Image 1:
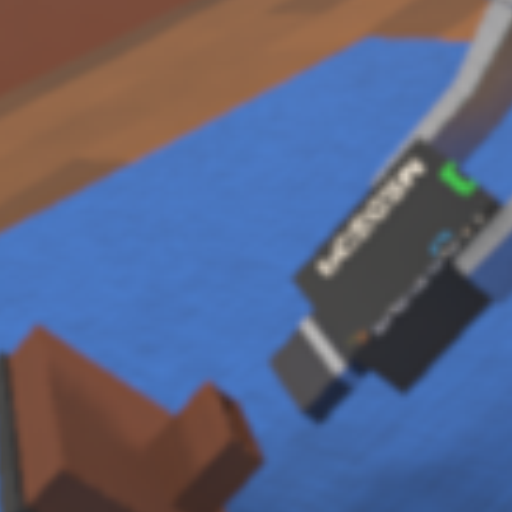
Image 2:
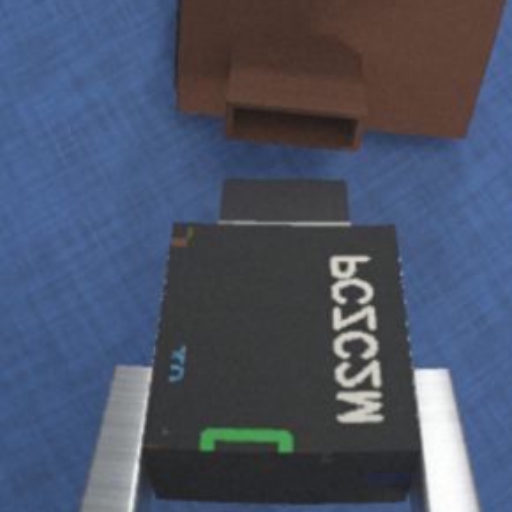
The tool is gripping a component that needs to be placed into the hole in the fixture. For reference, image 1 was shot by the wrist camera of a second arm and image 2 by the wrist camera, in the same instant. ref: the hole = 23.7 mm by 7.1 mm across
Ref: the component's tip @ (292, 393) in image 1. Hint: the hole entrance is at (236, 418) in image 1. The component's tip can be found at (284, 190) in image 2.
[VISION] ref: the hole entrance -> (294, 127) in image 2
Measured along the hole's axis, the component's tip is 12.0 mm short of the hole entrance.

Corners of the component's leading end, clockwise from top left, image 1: (267, 363), (285, 375), (318, 425), (300, 412)
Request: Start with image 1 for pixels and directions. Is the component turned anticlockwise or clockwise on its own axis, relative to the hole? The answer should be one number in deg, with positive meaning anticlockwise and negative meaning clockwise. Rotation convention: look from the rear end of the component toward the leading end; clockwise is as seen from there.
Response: 5.8
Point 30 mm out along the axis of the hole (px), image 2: (291, 243)
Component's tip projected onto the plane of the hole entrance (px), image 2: (286, 147)
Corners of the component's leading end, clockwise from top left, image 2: (226, 178), (343, 179), (341, 201), (227, 200)
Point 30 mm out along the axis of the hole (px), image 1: (330, 317)
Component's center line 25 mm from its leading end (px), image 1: (370, 307)
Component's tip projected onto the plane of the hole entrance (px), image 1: (255, 433)
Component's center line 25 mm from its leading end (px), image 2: (283, 296)
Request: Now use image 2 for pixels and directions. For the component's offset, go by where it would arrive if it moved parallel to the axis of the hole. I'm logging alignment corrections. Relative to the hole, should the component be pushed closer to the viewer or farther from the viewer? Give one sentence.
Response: It should be pushed closer to the viewer.
